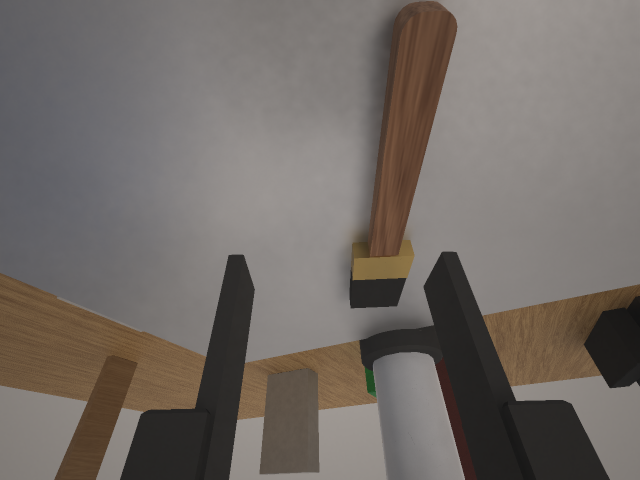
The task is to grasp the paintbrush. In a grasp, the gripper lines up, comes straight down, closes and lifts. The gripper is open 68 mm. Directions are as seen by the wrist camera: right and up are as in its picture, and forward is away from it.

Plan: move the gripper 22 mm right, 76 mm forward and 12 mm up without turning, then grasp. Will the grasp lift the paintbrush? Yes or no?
Yes

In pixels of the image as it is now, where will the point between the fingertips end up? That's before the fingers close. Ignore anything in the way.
(367, 239)

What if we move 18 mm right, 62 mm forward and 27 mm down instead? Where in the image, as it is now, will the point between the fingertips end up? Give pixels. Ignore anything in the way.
(363, 305)

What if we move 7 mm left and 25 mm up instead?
(323, 203)

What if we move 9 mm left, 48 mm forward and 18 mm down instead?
(318, 294)

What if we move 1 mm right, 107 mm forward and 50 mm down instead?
(331, 323)

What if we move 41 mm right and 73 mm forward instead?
(398, 257)

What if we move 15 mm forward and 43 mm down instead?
(338, 366)

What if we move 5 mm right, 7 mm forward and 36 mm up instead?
(352, 178)

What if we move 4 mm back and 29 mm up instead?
(341, 190)
